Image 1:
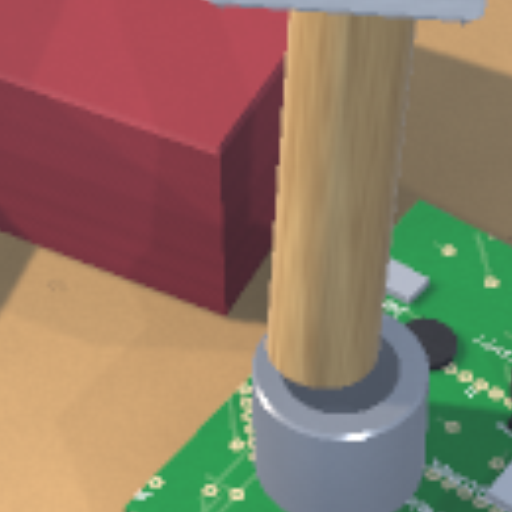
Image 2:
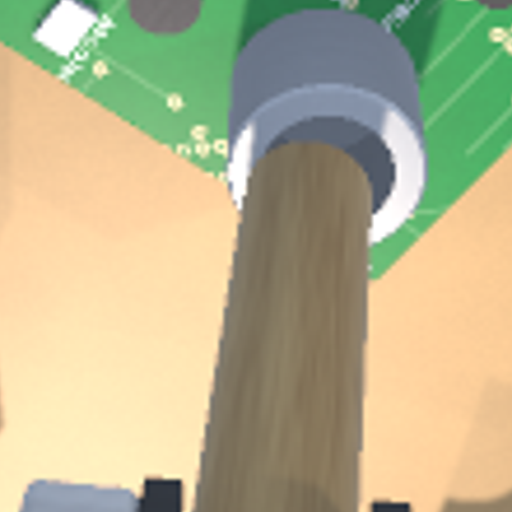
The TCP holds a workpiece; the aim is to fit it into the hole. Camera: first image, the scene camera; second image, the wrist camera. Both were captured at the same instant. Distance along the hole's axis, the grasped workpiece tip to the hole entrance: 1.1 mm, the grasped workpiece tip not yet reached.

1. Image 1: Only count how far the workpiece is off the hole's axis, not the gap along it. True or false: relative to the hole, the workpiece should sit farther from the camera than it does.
False
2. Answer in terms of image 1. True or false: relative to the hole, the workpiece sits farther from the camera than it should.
True
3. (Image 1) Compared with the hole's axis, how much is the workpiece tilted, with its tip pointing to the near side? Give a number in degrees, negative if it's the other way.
+4
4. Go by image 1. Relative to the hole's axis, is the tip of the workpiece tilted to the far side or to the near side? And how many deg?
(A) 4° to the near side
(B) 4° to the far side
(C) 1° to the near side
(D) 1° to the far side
A
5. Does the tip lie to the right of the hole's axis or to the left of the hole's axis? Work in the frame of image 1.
Left
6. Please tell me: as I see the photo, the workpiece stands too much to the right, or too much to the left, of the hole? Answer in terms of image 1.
Too much to the left
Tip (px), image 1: (322, 347)
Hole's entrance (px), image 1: (340, 367)
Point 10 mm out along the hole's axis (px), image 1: (341, 302)
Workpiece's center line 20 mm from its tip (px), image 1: (335, 203)
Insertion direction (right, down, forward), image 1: [0.06, 0.70, 0.71]
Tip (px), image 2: (308, 197)
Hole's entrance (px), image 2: (327, 174)
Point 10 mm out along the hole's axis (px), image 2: (330, 237)
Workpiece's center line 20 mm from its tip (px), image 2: (295, 321)
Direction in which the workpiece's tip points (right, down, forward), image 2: [0.06, -0.62, 0.78]
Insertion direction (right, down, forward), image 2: [-0.01, -0.67, 0.74]
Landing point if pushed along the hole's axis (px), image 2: (307, 190)
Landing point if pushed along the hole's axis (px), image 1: (322, 354)
